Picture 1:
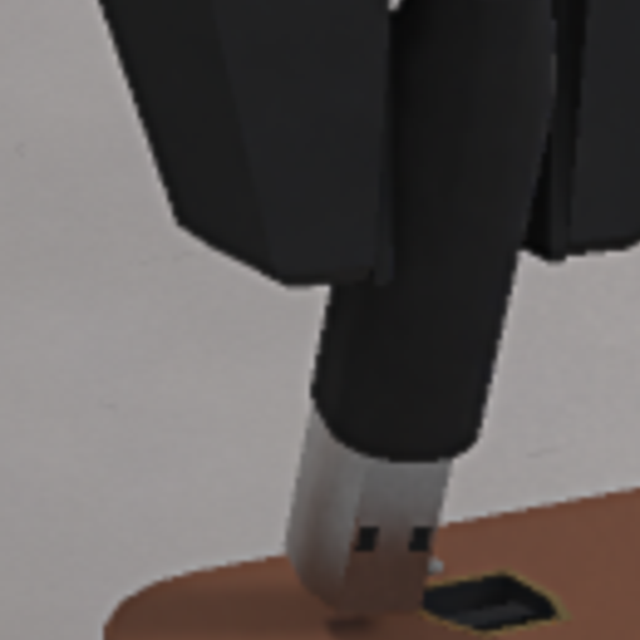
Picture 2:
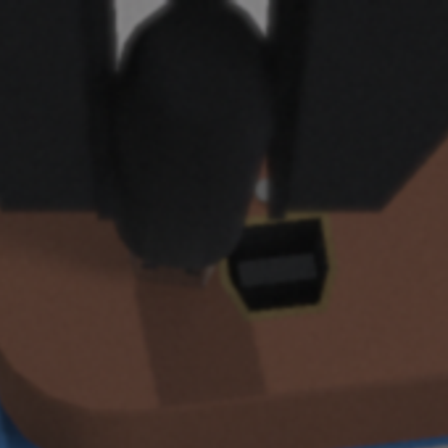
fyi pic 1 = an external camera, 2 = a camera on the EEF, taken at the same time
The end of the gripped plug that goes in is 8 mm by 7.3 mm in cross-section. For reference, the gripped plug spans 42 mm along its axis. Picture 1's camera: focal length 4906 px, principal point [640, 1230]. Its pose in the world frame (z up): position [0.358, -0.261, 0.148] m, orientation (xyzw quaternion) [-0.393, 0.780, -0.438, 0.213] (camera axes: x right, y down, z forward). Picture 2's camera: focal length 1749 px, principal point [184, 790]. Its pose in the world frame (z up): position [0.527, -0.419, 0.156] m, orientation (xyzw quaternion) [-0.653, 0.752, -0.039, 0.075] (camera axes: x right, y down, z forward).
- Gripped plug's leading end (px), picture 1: [359, 582]
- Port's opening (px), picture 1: [487, 604]
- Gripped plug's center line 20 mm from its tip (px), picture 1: [417, 306]
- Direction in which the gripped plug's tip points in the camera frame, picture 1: [-0.21, 0.75, 0.63]
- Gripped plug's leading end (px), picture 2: [174, 241]
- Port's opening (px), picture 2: [278, 265]
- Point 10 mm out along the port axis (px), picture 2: [287, 206]
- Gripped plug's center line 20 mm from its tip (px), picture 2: [185, 170]
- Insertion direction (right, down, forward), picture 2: [-0.02, 0.17, 0.99]
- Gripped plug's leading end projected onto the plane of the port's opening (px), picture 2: [174, 253]
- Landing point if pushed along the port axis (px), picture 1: [357, 614]
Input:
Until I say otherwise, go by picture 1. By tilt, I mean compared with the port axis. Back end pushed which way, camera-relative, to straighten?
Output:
Away from the camera.
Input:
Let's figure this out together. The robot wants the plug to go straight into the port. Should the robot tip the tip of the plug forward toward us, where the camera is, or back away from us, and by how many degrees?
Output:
Forward toward us, 11 degrees.
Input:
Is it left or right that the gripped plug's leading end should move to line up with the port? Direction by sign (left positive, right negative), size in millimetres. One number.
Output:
-8.2
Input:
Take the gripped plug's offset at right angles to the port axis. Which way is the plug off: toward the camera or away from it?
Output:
Toward the camera, 3.3 mm.
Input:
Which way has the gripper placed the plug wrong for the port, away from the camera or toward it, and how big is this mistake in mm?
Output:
Toward the camera, 3.3 mm.
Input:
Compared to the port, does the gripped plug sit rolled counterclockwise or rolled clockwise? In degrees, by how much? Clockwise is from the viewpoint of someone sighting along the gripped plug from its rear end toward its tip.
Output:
15° clockwise
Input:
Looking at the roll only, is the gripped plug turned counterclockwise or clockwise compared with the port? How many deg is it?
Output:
15° clockwise
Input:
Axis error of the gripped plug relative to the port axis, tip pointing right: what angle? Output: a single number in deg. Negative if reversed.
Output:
-7
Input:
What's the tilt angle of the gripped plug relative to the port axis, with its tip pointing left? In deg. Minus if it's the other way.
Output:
7
